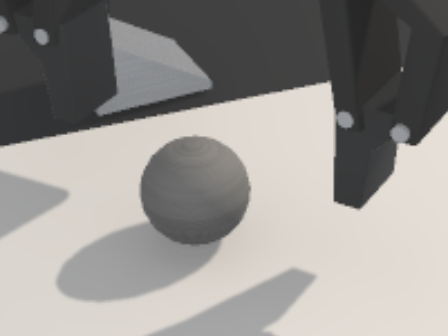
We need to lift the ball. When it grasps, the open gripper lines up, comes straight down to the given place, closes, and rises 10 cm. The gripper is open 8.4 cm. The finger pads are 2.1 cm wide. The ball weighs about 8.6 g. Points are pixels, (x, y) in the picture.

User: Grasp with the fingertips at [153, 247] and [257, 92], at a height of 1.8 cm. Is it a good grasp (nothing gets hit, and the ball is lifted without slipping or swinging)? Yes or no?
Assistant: Yes
